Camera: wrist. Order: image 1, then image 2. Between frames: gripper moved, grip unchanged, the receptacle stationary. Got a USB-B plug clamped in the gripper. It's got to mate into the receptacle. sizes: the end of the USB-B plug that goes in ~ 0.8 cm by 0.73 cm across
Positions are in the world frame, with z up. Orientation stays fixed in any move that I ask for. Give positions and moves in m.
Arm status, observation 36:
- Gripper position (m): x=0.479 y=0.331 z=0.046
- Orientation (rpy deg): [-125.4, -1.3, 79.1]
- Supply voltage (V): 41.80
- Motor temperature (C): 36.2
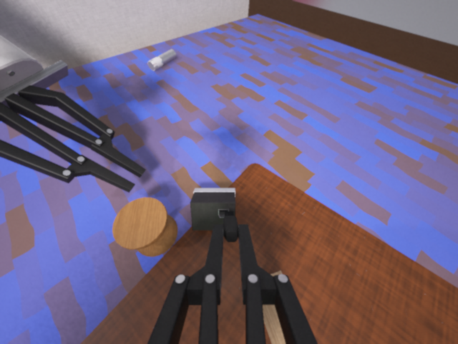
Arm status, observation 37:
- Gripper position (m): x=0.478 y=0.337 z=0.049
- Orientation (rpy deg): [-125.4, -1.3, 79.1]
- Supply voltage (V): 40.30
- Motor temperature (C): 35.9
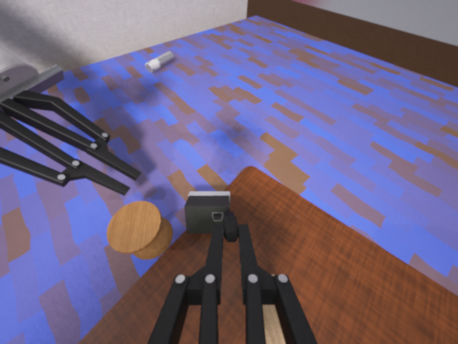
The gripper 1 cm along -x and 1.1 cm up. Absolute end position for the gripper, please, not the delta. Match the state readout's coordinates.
x=0.468 y=0.337 z=0.060
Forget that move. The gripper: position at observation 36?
x=0.479 y=0.331 z=0.046
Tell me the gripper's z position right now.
0.049
